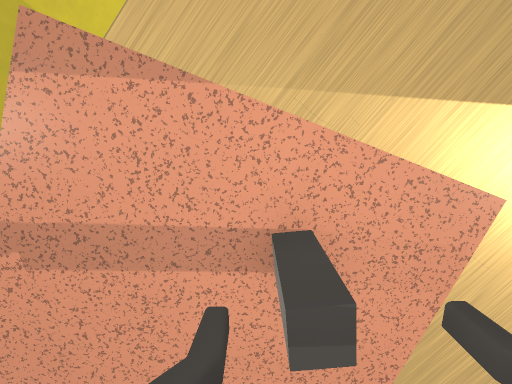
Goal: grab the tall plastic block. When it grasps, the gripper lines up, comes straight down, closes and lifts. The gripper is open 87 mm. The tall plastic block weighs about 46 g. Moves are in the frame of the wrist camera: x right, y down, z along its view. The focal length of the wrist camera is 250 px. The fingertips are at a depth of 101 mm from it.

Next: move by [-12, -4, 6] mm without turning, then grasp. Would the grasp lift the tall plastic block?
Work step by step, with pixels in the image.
Open fingertips: [201, 304] and [404, 300]
Their height above the table: 57 mm
Way in: clear.
The fingers overlap it by 15 mm from their tips.
Width at the pads: 26 mm
Once gripped, the pads press on it head-on.
Weight: about 46 g
Center of mass: [303, 283], 5 mm horizontally from the middle of where it's gripped
The pads can hold that.
Answer: Yes

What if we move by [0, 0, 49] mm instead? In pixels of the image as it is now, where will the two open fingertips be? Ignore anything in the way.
[237, 278] and [381, 274]

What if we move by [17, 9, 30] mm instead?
[268, 308] and [433, 304]

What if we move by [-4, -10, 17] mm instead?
[223, 281] and [406, 277]

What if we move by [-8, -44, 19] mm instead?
[215, 207] and [396, 204]

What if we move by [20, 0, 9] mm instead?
[277, 310] and [473, 306]

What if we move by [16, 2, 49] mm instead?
[264, 281] and [409, 278]
